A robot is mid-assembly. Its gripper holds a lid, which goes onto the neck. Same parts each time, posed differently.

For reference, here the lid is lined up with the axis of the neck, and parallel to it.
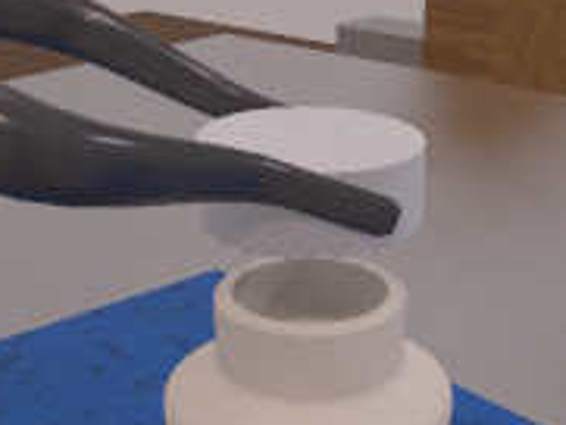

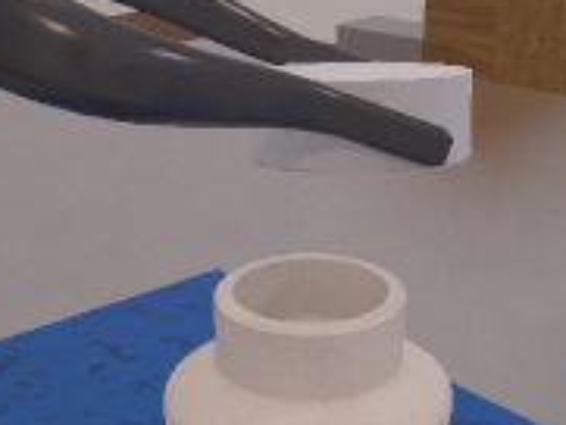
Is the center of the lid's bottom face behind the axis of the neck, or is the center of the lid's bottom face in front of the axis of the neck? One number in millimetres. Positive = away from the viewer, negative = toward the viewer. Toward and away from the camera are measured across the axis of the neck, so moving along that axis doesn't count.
0.9
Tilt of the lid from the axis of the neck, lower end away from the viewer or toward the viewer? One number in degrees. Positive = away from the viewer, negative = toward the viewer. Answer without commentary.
-9
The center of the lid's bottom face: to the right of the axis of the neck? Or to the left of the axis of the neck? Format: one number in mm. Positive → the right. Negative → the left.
8.0
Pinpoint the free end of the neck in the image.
(311, 288)

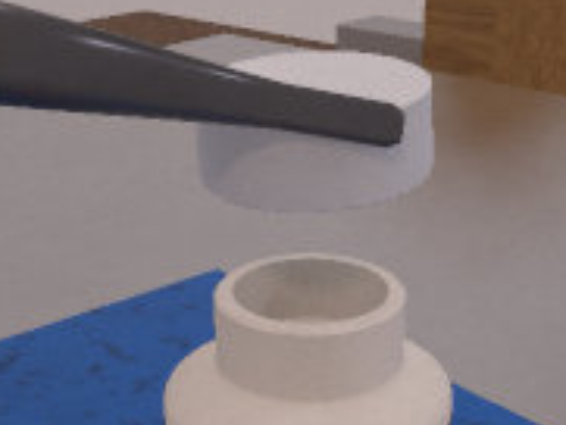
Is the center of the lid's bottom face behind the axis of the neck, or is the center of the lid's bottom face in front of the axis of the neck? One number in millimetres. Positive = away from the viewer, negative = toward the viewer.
-4.2
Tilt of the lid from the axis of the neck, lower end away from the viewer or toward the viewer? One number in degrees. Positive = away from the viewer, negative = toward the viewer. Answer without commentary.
3
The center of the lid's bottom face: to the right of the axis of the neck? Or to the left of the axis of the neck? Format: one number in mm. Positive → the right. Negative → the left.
0.9
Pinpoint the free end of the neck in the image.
(311, 288)

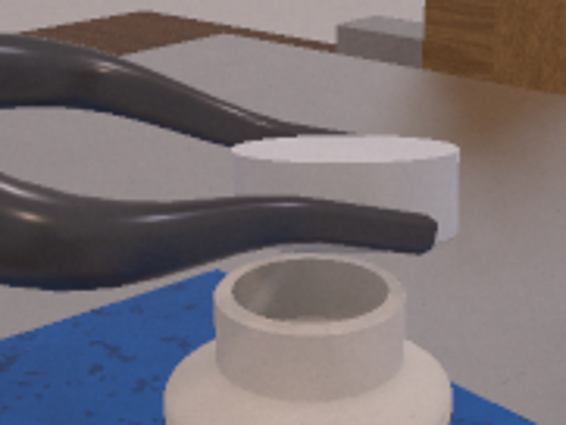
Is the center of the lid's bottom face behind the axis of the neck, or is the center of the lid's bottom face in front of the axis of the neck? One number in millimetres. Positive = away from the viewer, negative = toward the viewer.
-2.9
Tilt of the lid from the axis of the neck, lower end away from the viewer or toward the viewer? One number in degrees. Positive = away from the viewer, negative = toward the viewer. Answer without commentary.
-10
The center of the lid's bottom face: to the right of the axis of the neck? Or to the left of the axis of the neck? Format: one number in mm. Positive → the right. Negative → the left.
6.1
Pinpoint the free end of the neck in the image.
(311, 288)

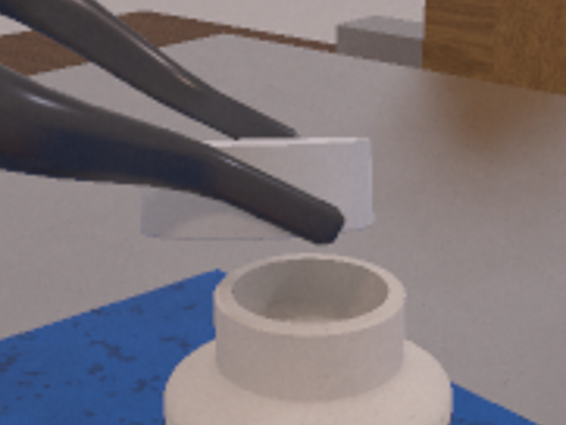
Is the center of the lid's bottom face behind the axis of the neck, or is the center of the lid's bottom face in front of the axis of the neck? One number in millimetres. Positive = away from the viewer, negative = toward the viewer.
-4.7
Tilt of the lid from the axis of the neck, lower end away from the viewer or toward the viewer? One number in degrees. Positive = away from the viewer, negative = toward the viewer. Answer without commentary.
-15
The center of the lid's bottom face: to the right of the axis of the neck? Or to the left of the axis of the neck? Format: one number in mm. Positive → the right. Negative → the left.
-9.0
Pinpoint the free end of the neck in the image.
(311, 288)

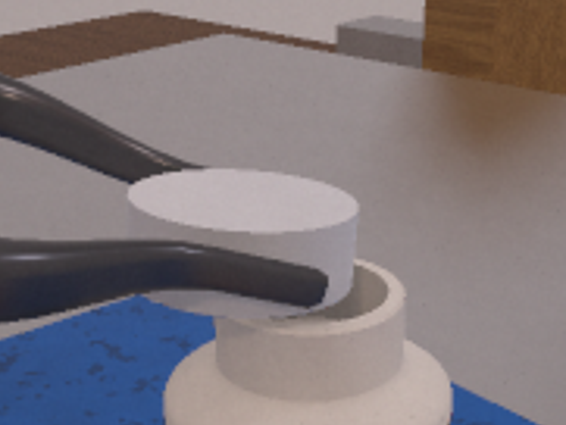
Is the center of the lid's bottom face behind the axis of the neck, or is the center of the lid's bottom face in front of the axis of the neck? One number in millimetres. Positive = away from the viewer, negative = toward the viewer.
-2.8
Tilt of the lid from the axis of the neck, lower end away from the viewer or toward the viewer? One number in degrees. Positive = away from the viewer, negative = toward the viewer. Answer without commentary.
-4
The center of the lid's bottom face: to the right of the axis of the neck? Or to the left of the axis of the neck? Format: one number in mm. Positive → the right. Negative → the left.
-12.3
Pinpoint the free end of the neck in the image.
(311, 288)

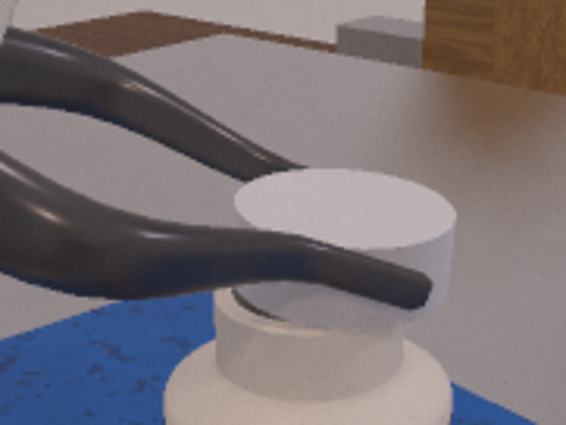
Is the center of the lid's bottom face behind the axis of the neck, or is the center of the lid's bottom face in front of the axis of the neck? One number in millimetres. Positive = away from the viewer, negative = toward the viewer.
0.7
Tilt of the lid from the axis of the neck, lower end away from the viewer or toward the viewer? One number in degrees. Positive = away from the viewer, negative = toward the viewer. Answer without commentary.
1
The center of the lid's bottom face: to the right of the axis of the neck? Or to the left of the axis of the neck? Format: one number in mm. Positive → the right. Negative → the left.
5.3
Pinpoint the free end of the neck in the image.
(311, 288)

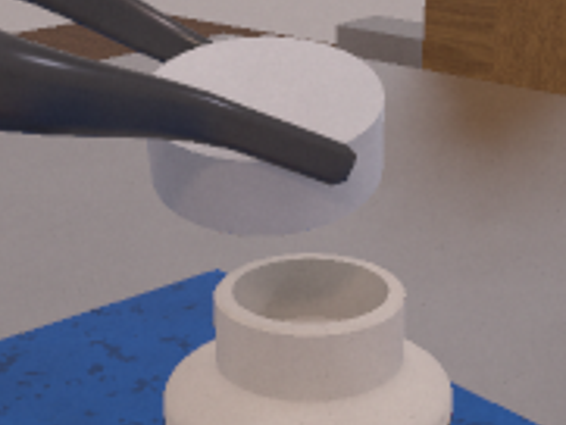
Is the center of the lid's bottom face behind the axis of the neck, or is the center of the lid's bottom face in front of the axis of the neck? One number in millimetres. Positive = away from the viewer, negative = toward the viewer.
-1.2
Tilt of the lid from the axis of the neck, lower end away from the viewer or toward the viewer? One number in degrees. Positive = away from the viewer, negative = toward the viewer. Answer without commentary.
16
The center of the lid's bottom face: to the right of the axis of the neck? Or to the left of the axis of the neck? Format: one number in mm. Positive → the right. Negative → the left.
-7.4
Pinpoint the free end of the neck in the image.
(311, 288)
